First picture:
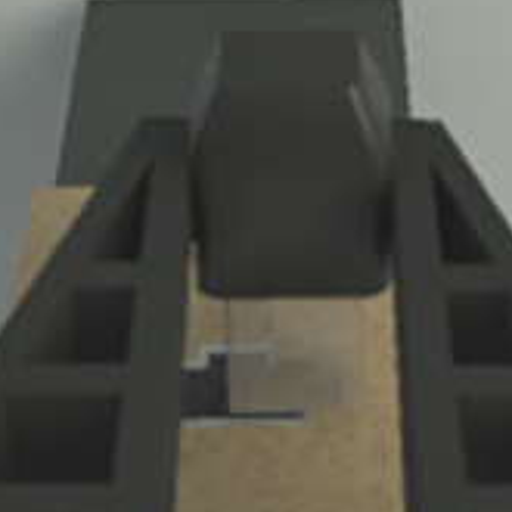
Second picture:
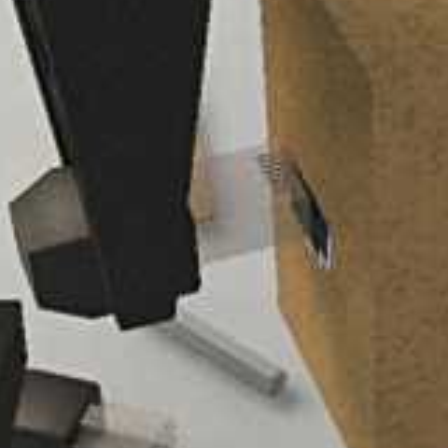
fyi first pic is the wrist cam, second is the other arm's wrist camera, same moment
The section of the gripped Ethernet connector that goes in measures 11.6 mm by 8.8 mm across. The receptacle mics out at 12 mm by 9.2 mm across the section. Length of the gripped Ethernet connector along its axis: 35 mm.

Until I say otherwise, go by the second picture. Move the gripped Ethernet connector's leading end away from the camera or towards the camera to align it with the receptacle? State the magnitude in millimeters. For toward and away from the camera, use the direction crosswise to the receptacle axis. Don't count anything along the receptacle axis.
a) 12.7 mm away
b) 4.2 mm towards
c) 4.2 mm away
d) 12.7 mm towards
b
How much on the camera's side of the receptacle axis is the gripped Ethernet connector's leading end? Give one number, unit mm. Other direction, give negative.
-4.2
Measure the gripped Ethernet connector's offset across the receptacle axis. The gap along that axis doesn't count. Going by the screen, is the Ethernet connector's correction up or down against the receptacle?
The correction is down on the screen.
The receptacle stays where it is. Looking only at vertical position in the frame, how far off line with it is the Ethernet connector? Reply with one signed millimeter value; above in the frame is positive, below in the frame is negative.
+3.4 mm
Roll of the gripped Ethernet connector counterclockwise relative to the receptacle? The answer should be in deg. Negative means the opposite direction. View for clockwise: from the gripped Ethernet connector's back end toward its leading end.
0
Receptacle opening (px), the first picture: [235, 393]
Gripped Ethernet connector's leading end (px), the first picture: [295, 389]
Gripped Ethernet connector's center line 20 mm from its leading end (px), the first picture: [292, 208]
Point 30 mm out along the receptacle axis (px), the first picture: [224, 113]
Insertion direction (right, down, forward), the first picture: [0.00, 0.82, 0.58]
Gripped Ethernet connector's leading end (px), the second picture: [295, 188]
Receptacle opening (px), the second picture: [311, 212]
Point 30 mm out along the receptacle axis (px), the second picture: [73, 272]
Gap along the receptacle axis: 0.2 mm
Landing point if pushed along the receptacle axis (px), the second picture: [297, 187]
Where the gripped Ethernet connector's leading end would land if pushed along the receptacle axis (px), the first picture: [295, 390]
